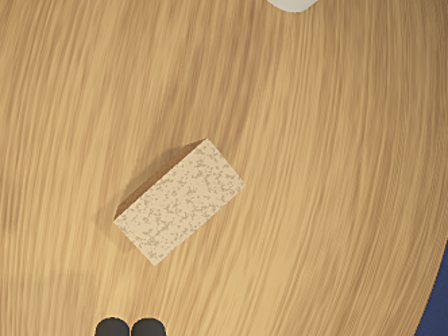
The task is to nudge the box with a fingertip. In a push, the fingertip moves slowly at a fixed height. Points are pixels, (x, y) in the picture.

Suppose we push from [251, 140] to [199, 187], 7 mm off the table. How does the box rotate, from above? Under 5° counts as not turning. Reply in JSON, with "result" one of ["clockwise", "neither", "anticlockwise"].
{"result": "clockwise"}
